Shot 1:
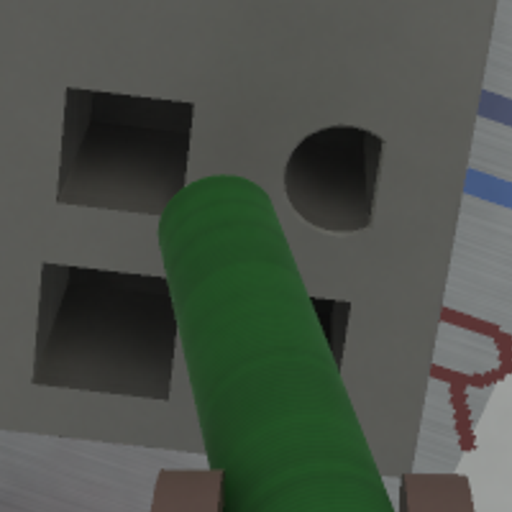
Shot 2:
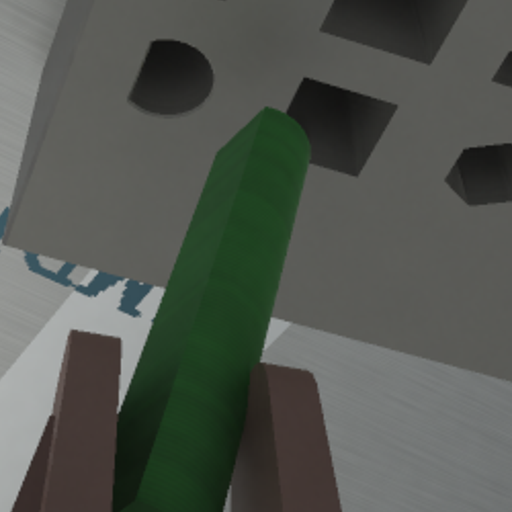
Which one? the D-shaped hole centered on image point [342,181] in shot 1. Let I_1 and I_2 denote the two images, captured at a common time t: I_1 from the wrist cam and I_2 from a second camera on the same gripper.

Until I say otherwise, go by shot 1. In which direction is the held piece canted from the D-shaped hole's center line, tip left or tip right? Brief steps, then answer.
Tip at [218, 229]
30 mm back along its center line: [279, 426]
If it were straight, that would be at [187, 418]
The difference has a component of 91.7 px right
At about 13.33 px/mm, that's 91.7 / 13.33 = 6.9 mm
Its tail end leans asin(6.9 / 30) = 13° that way, so its tip points left
=> left
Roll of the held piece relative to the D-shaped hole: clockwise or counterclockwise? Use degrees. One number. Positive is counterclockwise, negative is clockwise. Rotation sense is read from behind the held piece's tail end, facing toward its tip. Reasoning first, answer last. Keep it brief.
Across its tip, its midline runs from [174, 216] to [261, 242]
Matched to the D-shaped hole, that would run from [171, 228] to [264, 229]
So it's rolled about 17° clockwise
=> -17
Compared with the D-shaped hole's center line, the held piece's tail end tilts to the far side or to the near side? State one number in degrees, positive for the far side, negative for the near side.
1
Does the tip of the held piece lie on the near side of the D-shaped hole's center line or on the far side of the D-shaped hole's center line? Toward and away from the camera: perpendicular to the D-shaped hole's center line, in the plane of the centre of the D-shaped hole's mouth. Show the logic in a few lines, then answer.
Shot 1: tip at [218, 229], D-shaped hole at [342, 181]
Shot 2: tip at [262, 147], D-shaped hole at [166, 79]
Let g be the gap along the axis, d the offset away from shot 1's camera, and s the offset to the right in shot 1
s ≈ -11.9 mm
In shot 1 it looks 4.3 mm out along the axis: 0.43 g + 0.9 d + 0.09 s = 4.3
In shot 2 it looks 7.1 mm out along the axis: 0.61 g - 0.78 d - 0.16 s = 7.1
Solving: g = 10.0 mm, d = 1.2 mm
=> far side
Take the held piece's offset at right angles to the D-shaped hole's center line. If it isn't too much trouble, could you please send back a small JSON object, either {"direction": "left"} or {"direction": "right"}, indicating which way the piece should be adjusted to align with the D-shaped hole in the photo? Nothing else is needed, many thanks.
{"direction": "right"}
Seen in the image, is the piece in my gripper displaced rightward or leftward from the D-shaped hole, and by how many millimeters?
Leftward, 11.9 mm
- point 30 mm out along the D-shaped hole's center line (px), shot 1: [346, 342]
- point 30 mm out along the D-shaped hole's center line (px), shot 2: [153, 258]
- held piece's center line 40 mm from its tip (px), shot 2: [177, 412]
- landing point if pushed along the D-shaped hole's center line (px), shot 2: [259, 94]
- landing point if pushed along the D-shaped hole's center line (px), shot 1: [225, 183]
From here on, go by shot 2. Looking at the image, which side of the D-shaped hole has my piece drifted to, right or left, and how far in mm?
Right, 11.8 mm
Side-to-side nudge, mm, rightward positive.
-11.8 mm
